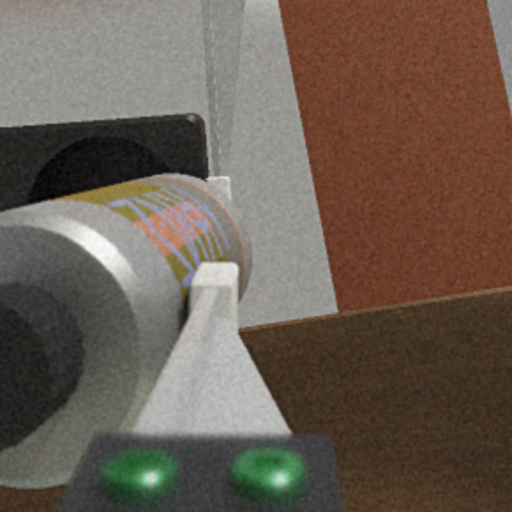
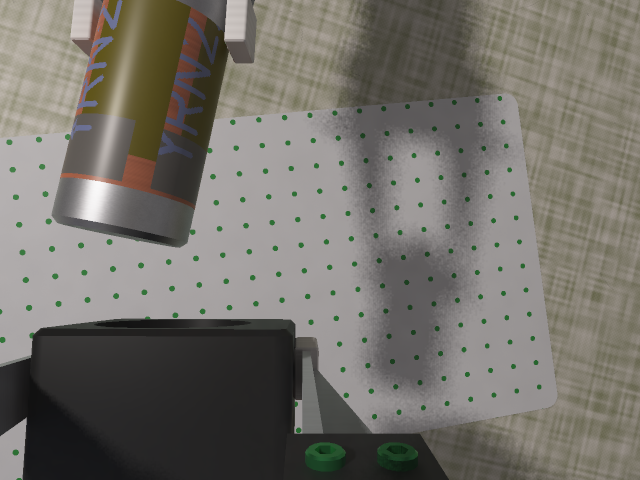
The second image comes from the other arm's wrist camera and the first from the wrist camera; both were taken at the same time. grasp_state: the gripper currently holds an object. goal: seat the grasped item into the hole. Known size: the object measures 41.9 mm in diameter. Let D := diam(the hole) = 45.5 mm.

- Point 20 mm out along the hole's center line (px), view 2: (178, 257)
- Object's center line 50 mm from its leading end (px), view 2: (154, 91)
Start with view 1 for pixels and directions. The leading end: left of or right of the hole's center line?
Right
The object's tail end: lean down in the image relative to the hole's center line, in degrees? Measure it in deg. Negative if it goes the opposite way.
-1
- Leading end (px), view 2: (121, 235)
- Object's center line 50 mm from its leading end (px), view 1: (108, 295)
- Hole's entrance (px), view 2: (176, 323)
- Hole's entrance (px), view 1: (105, 214)
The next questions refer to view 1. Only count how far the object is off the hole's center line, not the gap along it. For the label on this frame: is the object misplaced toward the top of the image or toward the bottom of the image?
Bottom
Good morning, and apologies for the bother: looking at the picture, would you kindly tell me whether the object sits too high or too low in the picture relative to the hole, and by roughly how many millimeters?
Too low, by 7 mm
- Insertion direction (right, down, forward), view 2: [0.00, 0.99, -0.11]
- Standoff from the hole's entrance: 28 mm
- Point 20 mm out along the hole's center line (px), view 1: (93, 224)
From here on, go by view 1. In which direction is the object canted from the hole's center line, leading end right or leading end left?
Right
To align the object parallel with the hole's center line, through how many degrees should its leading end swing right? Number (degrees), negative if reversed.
-11
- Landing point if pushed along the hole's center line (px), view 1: (180, 237)
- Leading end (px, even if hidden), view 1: (173, 254)
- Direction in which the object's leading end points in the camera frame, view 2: [-0.19, 0.98, -0.09]
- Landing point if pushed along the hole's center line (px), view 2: (116, 321)
